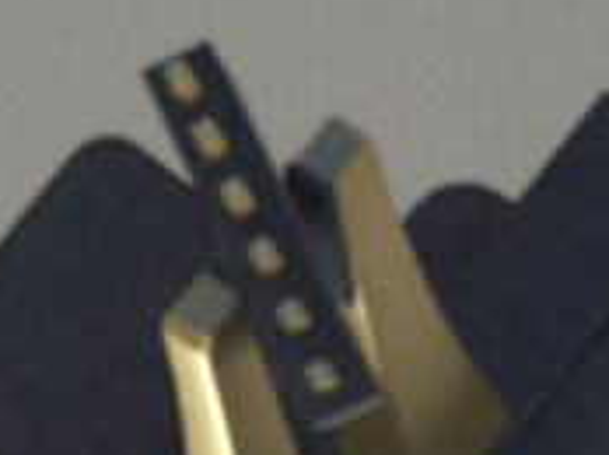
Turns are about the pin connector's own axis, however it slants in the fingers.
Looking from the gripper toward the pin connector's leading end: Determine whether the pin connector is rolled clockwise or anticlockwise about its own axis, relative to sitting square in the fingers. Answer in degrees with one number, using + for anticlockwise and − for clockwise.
+28
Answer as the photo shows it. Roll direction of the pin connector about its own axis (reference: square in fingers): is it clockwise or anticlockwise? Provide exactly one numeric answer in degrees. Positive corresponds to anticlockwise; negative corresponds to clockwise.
-28
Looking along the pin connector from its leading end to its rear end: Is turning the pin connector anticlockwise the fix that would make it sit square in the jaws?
yes
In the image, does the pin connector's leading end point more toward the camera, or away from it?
toward
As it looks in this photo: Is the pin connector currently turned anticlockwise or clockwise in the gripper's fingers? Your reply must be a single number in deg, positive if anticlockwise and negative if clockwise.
-28
